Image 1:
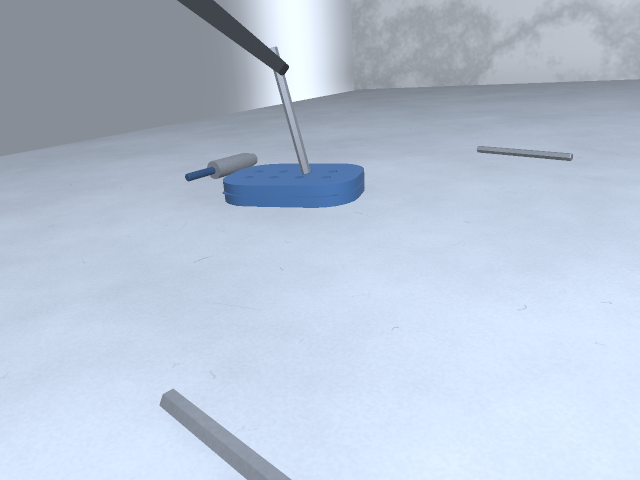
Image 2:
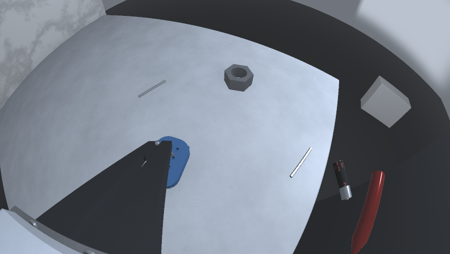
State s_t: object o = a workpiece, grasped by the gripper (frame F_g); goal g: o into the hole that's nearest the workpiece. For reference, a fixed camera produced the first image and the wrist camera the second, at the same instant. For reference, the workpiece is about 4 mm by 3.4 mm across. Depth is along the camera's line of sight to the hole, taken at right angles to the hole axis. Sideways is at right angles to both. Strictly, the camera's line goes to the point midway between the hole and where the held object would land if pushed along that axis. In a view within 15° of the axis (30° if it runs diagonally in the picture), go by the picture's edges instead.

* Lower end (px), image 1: (306, 173)
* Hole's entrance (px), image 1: (299, 177)
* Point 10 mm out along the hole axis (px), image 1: (297, 153)
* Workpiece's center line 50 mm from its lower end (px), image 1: (273, 51)
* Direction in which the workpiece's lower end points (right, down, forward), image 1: [0.26, 0.92, 0.30]
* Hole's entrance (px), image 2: (173, 158)
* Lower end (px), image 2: (173, 155)
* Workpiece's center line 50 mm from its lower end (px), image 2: (157, 143)
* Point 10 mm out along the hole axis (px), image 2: (170, 154)
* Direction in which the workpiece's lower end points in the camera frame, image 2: [0.01, 0.36, 0.93]
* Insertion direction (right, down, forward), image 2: [-0.02, 0.53, 0.84]
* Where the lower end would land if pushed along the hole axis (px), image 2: (173, 155)
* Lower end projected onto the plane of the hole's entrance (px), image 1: (306, 176)

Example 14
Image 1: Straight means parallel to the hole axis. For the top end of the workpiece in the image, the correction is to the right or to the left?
right

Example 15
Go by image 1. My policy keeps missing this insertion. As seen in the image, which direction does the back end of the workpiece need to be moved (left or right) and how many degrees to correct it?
Right, 11 degrees

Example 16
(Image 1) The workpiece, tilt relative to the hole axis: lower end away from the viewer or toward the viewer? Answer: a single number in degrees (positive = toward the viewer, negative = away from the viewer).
2

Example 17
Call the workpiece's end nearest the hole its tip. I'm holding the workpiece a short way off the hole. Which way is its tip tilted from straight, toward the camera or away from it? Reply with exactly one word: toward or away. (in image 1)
toward

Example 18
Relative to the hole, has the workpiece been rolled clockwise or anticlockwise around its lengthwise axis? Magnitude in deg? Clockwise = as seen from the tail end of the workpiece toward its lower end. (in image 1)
Hard to tell from this view: somewhere between 9 deg anticlockwise and 59 deg anticlockwise. A closer look or another angle would help.

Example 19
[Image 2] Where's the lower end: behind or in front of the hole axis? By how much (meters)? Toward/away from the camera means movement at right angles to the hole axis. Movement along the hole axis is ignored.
Behind, 0.003 m
